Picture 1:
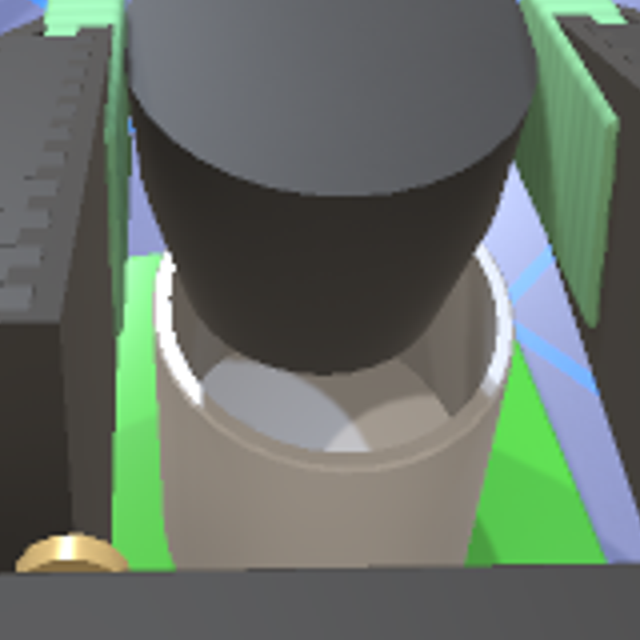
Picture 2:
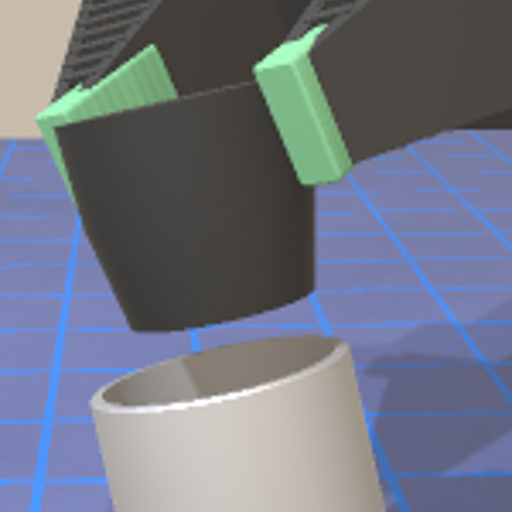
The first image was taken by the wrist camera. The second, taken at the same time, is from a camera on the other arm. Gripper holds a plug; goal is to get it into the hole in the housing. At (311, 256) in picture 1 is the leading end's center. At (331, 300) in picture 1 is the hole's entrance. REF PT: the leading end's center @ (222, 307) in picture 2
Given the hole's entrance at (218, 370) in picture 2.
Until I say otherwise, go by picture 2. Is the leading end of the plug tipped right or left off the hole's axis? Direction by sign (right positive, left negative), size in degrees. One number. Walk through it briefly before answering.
Leading end at (222, 307)
20 mm back along its center line: (190, 165)
If it were straight, that would be at (190, 165)
The difference has a component of 0.0 px right
At about 7.35 px/mm, that's 0.0 / 7.35 = 0.0 mm
Its back end leans asin(0.0 / 20) = 0° that way
=> 0

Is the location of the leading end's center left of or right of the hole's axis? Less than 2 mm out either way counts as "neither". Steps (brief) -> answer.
Leading end at (222, 307), hole at (218, 370)
Gap along the axis ≈ 8.4 mm
Pushed straight in, it lands at (236, 367)
Its miss has a component of 18.0 px right
Scale that way ≈ 7.28 px/mm
Offset = 18.0 / 7.28 = 2.5 mm
=> right
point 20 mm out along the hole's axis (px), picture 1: (342, 168)
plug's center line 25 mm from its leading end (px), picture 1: (324, 71)
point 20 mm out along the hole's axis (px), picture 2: (186, 229)
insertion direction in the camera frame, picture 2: [0.22, 0.97, 0.05]
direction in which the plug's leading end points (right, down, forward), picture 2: [0.22, 0.97, 0.05]
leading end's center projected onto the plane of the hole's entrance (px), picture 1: (308, 309)

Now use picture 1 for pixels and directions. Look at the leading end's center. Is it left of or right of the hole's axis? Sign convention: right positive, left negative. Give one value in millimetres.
-2.3

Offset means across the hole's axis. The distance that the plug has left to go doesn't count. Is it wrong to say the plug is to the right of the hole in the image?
Yes
